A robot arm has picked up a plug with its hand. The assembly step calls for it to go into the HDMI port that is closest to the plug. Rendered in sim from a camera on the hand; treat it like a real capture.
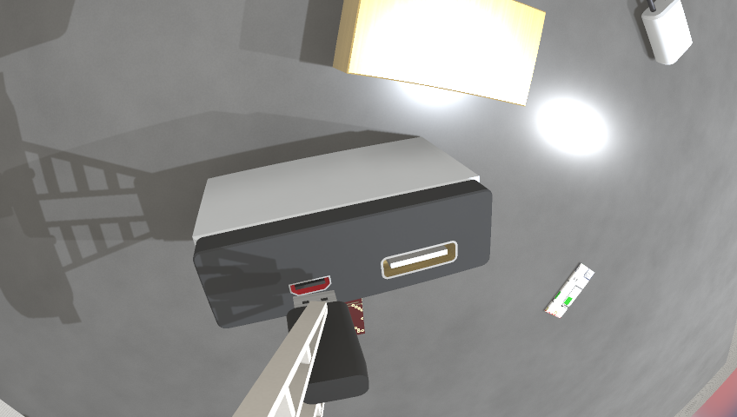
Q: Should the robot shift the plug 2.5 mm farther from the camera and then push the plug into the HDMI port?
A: Not yet. Turn the plug 4° counterclockwise, as seen from its tail end. Then make that move, and guide it straight in.

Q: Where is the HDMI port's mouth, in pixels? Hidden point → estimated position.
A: [310, 286]

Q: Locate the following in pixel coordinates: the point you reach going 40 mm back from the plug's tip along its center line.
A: [334, 389]

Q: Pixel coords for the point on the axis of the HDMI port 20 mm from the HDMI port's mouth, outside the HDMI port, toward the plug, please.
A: [319, 321]

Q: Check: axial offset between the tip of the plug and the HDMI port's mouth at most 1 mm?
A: no

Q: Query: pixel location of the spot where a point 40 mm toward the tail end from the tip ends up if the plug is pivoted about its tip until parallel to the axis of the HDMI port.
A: [338, 385]

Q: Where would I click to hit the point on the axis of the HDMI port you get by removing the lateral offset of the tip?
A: [315, 303]

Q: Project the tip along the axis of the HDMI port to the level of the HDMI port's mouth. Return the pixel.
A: [309, 280]
